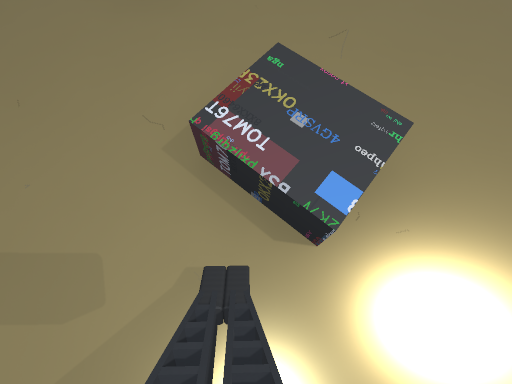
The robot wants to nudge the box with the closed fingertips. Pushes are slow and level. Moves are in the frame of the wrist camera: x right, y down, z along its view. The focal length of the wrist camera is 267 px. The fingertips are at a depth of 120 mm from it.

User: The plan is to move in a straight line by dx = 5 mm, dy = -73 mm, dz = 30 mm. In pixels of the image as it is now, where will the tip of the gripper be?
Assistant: (241, 126)

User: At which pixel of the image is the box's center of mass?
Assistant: (296, 140)

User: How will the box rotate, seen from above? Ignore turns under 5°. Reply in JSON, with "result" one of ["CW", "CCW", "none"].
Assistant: {"result": "CW"}

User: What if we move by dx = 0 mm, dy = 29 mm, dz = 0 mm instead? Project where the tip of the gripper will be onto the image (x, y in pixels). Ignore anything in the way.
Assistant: (227, 337)
